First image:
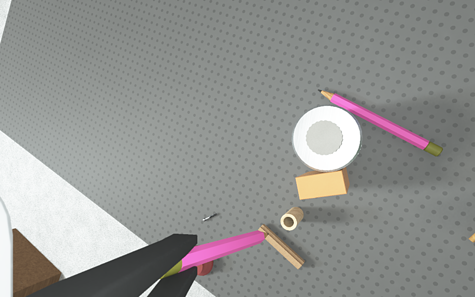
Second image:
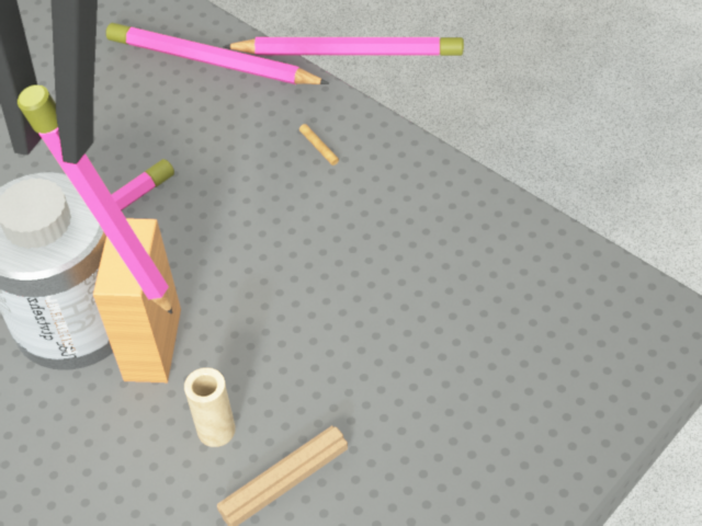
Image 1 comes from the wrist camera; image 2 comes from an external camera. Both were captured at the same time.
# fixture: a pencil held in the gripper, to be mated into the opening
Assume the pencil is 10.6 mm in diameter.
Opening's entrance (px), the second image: (204, 385)
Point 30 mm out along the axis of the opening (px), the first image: (281, 229)

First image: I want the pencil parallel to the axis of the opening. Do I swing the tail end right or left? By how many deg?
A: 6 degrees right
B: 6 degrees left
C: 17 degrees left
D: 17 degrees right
A

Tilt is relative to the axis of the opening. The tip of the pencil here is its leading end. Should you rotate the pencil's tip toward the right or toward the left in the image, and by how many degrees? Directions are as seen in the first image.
Toward the left, 6°

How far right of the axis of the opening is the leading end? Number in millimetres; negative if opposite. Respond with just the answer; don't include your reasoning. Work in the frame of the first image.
-4.3

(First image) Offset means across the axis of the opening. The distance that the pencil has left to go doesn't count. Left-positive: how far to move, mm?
-4.3 mm
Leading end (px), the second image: (171, 313)

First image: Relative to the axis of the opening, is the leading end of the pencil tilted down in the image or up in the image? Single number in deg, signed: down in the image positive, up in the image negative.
8

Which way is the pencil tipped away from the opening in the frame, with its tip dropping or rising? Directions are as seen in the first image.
dropping

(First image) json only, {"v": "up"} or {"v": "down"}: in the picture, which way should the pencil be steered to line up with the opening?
{"v": "down"}

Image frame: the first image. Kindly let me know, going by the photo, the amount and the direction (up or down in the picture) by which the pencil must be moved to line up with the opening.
Down, 3.7 mm
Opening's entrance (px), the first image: (288, 222)
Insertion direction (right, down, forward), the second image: [0.05, 0.59, 0.80]
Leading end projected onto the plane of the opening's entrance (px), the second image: (193, 391)
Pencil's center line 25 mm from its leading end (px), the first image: (256, 237)
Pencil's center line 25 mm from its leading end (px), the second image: (150, 281)
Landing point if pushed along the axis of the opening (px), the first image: (284, 218)
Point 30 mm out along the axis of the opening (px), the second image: (194, 348)
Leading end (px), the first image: (268, 233)
